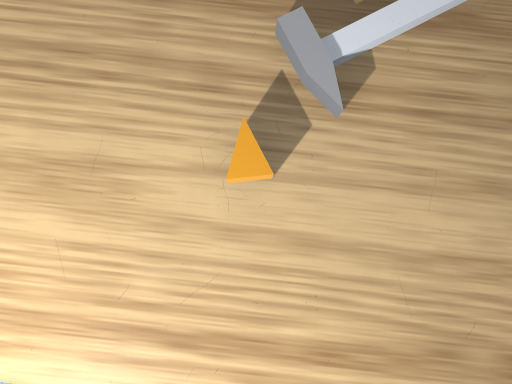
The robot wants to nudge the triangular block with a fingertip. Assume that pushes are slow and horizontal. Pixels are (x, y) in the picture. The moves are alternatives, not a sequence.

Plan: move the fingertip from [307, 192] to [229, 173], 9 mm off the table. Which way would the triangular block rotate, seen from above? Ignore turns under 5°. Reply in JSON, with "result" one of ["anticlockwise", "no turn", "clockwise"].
{"result": "clockwise"}

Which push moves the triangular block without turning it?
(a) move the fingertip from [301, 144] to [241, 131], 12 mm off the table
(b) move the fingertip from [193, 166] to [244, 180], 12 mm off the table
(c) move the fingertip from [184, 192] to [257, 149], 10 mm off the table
(c)

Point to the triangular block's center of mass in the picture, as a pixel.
[248, 159]
